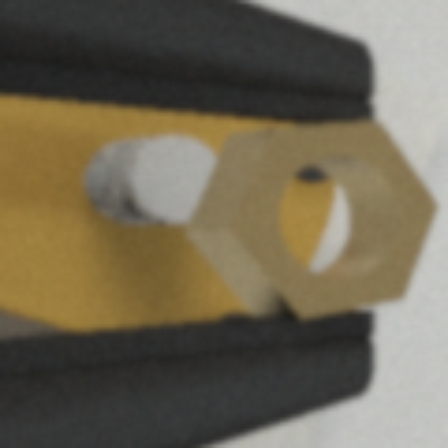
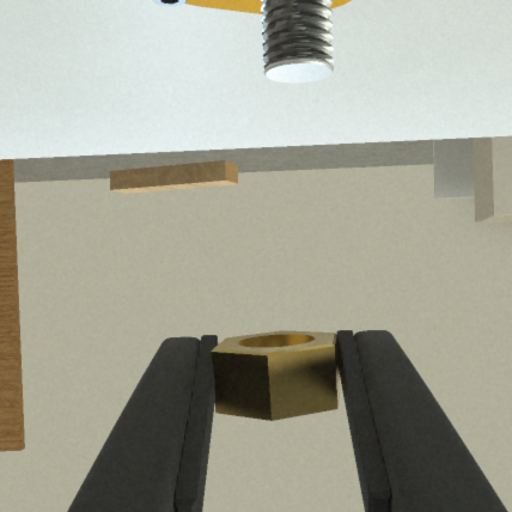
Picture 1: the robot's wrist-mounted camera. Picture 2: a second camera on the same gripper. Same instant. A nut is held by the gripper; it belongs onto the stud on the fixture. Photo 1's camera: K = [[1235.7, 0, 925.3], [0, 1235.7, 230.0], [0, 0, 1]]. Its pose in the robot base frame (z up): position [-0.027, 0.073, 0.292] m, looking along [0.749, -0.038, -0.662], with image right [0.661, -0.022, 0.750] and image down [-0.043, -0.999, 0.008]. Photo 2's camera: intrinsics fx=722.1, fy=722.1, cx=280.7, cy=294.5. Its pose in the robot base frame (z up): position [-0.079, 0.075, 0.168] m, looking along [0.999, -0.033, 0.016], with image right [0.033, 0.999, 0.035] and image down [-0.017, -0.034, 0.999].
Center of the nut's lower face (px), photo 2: (276,340)
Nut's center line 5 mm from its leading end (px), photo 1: (321,218)
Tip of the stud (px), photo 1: (179,179)
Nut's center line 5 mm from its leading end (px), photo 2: (278,376)
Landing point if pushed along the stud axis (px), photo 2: (266,69)
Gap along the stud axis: 36 mm
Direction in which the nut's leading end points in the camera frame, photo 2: [-0.06, -0.99, -0.10]
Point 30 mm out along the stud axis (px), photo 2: (306,292)

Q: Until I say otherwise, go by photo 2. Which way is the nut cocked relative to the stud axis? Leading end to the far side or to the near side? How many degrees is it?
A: Near side, 5 deg

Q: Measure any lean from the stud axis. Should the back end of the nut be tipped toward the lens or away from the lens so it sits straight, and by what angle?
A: Toward the lens, 5°
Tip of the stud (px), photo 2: (298,73)
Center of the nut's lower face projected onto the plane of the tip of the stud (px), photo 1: (156,218)
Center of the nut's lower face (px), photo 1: (293,219)

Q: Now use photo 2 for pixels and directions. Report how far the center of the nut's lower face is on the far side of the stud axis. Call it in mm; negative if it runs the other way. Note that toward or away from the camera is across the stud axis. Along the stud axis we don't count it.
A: -2

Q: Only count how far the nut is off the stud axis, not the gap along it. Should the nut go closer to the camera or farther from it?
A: Farther

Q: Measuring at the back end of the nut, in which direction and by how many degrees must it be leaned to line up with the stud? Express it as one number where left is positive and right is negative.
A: +2°

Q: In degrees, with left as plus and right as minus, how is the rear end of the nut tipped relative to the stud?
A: -2°

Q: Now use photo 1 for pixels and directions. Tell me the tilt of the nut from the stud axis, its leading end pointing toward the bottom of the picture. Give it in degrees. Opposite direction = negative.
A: +1
